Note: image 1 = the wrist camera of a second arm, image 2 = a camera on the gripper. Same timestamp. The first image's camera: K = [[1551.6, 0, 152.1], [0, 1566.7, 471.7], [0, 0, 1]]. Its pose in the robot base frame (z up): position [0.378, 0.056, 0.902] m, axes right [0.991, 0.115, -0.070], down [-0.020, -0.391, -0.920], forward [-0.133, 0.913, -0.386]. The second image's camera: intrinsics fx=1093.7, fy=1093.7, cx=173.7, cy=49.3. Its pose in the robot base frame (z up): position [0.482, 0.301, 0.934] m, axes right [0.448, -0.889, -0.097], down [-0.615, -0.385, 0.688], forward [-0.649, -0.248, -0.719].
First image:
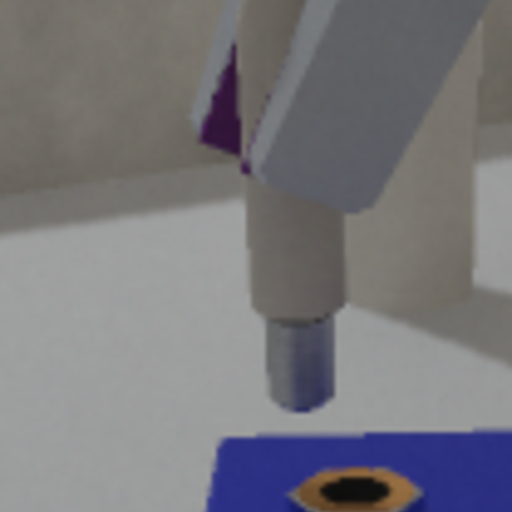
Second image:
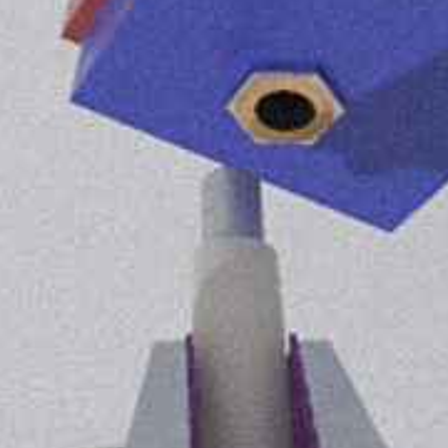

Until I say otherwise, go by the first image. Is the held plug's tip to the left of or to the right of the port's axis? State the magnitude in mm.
6.6 mm left
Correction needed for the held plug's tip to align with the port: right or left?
right
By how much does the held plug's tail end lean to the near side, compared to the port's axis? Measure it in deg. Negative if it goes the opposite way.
7
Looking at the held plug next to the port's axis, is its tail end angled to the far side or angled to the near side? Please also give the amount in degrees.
7° to the near side
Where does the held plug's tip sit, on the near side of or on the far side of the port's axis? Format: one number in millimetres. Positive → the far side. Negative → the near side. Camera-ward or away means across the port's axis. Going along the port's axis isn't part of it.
5.1
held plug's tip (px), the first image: (302, 401)
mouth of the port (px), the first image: (355, 491)
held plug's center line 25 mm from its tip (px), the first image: (295, 217)
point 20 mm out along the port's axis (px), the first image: (352, 342)
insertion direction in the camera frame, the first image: [0.07, 0.92, 0.39]
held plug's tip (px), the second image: (230, 178)
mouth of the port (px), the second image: (284, 111)
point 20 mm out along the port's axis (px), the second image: (281, 217)
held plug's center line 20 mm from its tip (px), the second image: (236, 299)
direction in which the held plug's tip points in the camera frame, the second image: [-0.01, -0.73, 0.69]
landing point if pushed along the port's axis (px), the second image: (234, 124)
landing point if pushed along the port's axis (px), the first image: (304, 476)
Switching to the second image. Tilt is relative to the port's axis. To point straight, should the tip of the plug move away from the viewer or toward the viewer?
away
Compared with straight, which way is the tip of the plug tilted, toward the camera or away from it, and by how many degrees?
Toward the camera, 3°
